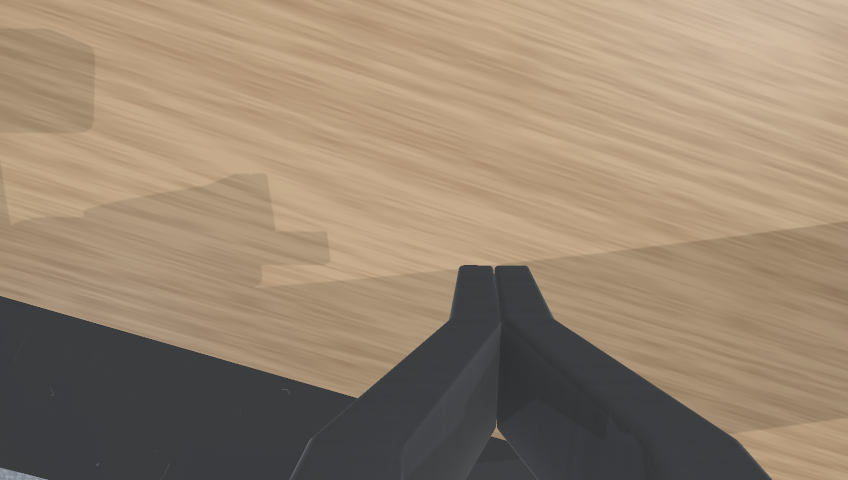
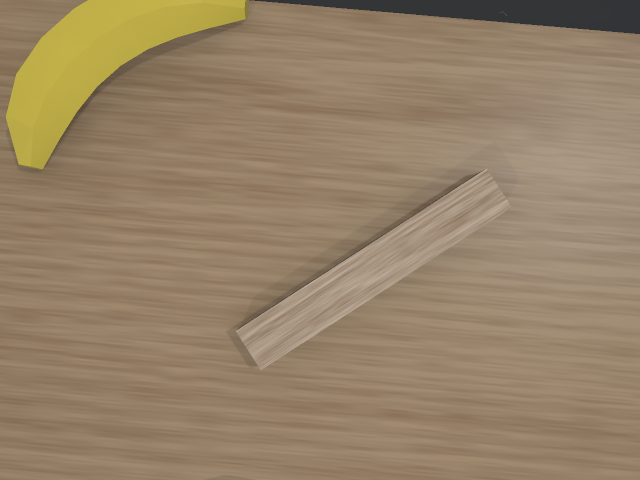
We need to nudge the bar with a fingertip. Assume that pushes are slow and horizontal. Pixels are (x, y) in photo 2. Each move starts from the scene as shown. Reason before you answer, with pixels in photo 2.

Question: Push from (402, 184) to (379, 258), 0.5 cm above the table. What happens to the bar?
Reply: Center of mass: (372, 268)
Looking along the push, its line passes 0.2 cm left of the center of mass.
The fingertip meets that side 50° from head-on, so it slides along it, and the force ends up left of the center of mass.
That turns it clockwise.
Answer: It slides, and turns clockwise by about 20° (seen from above).

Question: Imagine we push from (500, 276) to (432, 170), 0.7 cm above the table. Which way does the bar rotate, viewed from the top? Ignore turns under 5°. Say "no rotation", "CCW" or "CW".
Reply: Center of mass: (372, 268)
Looking along the push, its line passes 4.9 cm right of the center of mass.
Pushing on the right turns it counterclockwise.
Answer: CCW

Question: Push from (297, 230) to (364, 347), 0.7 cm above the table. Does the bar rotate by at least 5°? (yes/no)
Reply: Center of mass: (372, 268)
Looking along the push, its line passes 2.2 cm right of the center of mass.
Pushing on the right turns it counterclockwise.
Answer: yes
